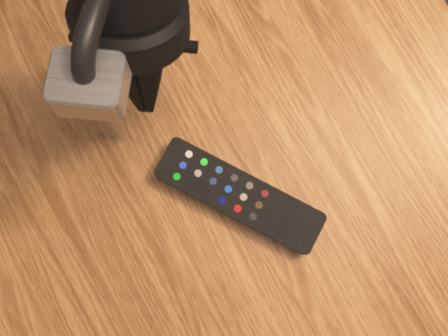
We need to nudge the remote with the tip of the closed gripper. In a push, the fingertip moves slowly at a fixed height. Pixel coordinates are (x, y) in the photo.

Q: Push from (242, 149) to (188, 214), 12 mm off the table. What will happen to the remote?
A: It slides, and turns counterclockwise by about 40° (seen from above).
